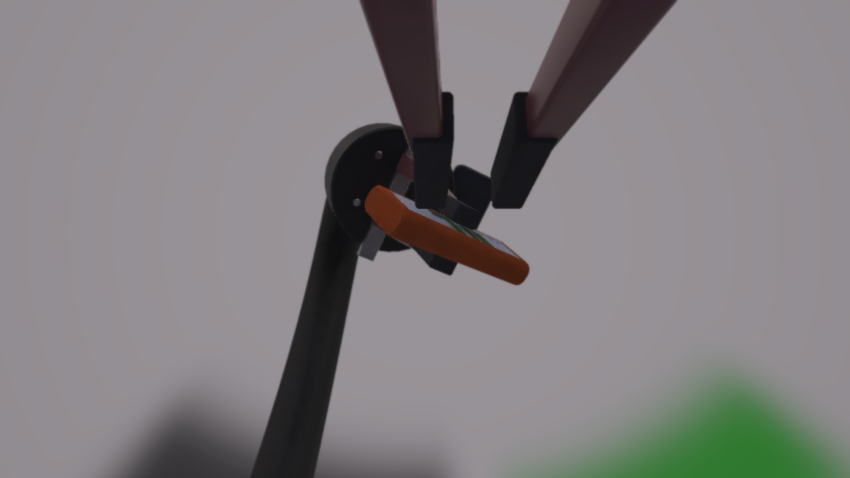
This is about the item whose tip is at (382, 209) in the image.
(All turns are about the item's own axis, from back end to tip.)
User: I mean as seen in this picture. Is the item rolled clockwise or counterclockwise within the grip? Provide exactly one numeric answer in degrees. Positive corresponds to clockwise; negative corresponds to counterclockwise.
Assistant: 8
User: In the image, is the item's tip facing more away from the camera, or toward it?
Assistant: Toward
